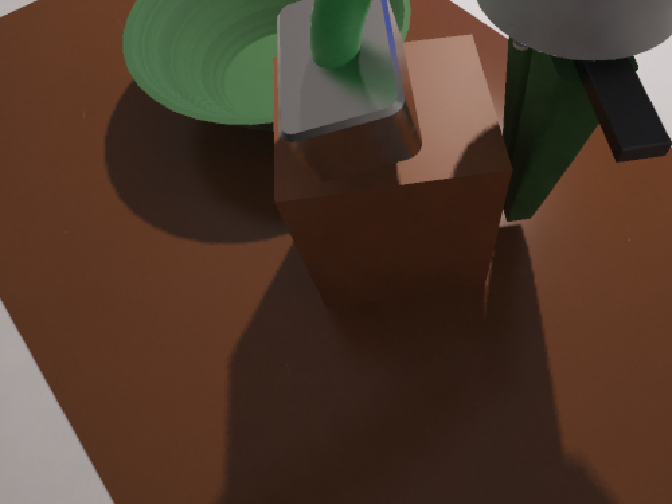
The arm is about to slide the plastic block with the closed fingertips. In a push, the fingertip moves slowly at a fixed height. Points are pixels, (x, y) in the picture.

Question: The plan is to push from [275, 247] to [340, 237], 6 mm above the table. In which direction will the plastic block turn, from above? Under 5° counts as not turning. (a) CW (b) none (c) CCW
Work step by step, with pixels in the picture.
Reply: In the picture, it goes mostly right.
The center of mass is at [392, 184]. Projected to the push's height, it's at [397, 231].
The push's line passes through the center of mass.
Pushing right, through the center of mass, slides it with almost no turn.
Answer: b
